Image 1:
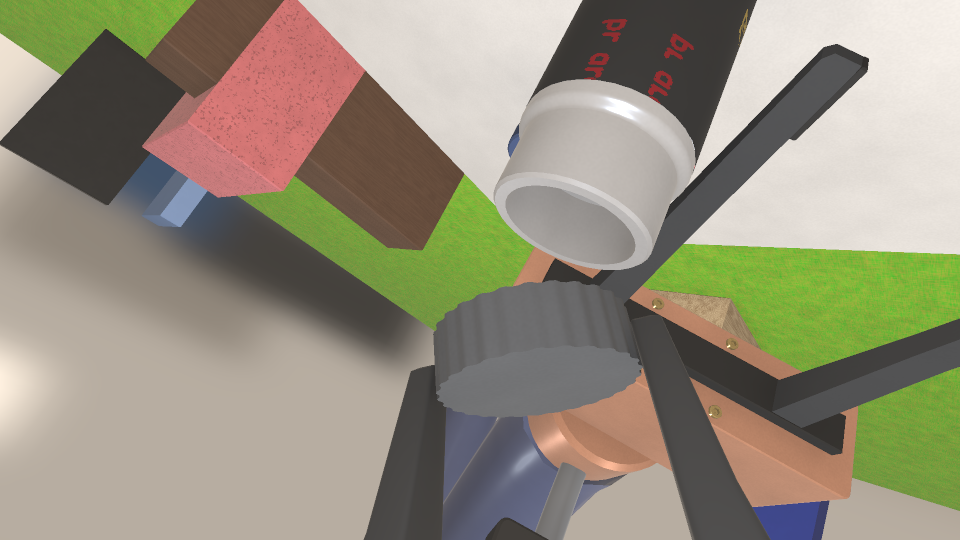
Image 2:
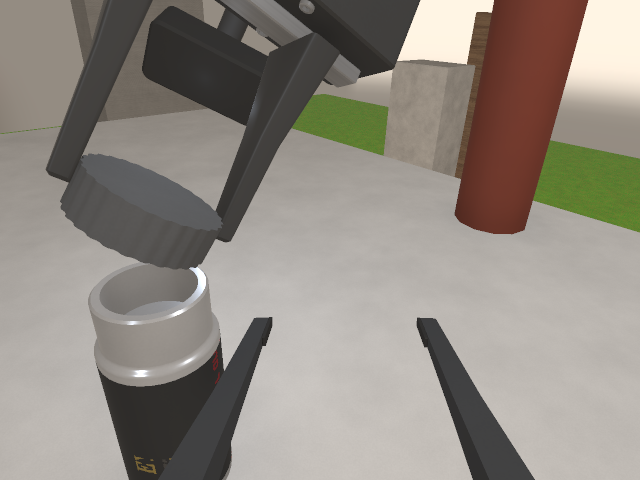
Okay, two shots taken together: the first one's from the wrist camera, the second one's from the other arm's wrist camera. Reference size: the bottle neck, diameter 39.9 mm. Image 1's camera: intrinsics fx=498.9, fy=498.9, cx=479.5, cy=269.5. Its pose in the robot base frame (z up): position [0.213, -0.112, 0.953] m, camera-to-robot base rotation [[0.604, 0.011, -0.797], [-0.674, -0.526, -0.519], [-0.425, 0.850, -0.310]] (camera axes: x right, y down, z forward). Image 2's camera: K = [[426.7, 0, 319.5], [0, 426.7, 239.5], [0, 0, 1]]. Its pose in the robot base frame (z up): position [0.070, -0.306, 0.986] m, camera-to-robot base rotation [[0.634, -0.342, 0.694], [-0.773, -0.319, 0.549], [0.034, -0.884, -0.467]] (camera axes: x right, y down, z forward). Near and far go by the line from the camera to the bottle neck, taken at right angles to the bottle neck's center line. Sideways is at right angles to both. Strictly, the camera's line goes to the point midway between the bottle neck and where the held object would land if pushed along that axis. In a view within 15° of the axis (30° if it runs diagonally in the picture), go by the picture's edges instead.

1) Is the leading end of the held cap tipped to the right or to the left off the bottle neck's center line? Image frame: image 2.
left

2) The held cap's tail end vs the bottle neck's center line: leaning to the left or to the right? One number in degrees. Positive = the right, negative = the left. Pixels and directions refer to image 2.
33

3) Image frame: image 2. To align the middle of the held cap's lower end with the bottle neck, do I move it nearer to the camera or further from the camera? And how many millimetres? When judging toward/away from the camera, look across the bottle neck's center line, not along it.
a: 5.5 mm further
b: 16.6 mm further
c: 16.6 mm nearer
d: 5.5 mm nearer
a

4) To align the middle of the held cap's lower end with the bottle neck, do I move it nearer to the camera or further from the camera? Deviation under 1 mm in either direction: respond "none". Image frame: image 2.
further
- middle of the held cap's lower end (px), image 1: (529, 329)
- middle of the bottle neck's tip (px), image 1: (567, 228)
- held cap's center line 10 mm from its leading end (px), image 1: (536, 370)
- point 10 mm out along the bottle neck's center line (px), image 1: (551, 263)
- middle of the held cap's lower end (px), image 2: (137, 229)
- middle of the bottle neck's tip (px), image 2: (150, 286)
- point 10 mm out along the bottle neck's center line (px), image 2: (145, 262)
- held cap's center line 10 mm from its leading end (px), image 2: (151, 202)
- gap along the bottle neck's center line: 25.4 mm
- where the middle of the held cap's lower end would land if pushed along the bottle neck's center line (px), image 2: (150, 295)
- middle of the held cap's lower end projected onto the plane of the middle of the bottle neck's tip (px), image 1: (569, 239)

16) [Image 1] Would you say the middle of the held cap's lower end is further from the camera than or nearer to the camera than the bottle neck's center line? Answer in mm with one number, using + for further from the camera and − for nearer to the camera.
5.3
